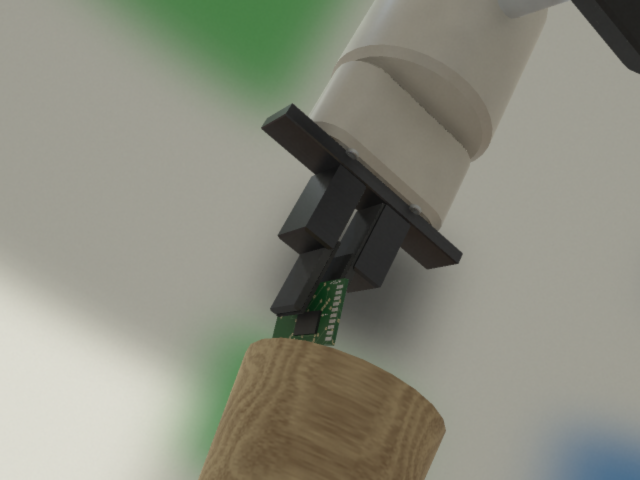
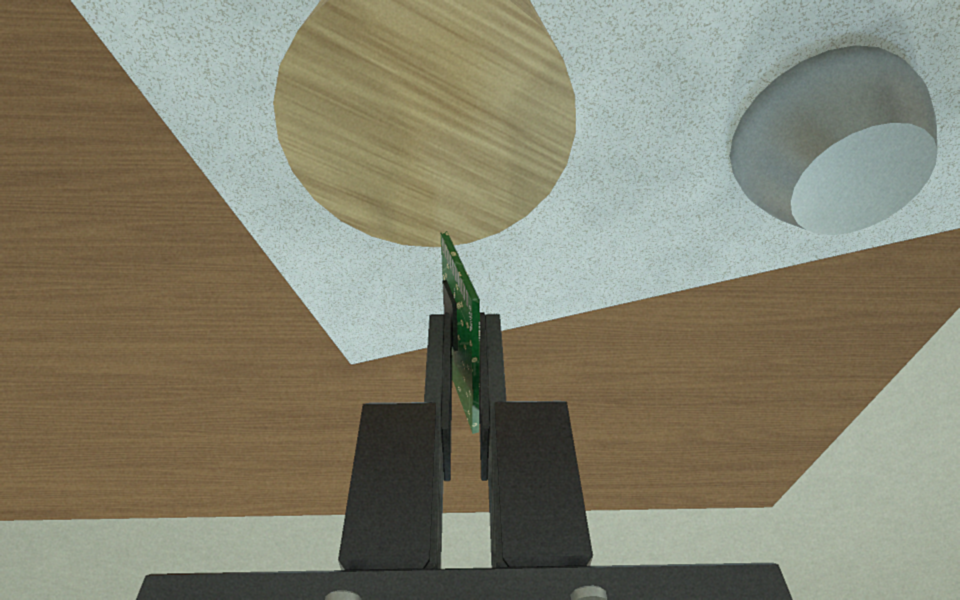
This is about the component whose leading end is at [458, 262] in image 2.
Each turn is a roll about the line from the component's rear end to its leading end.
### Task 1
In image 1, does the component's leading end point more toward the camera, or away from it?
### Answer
Toward
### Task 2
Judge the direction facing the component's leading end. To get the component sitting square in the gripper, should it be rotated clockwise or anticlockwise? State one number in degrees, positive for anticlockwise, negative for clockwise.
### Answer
-16
